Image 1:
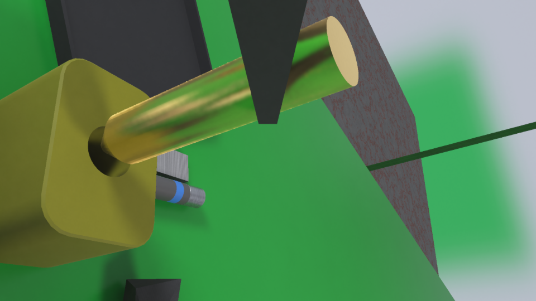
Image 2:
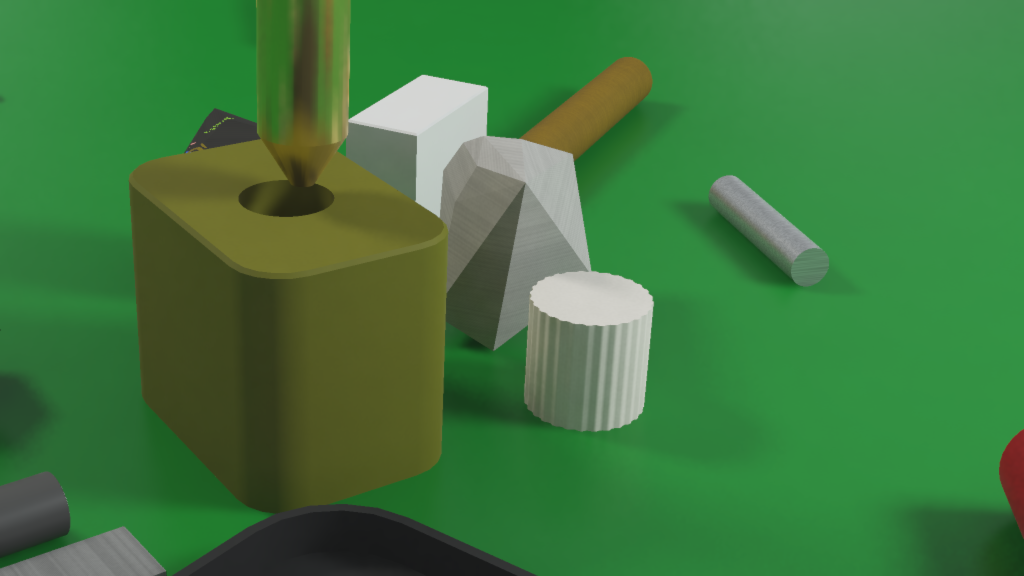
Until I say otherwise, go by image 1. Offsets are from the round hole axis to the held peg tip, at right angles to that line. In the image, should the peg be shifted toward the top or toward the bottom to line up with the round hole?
Toward the bottom
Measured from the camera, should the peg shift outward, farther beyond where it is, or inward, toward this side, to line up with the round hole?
Outward
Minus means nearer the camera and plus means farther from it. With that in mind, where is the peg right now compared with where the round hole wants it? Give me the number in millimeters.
-3.5 mm
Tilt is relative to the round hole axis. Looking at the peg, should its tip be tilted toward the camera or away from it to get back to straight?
toward
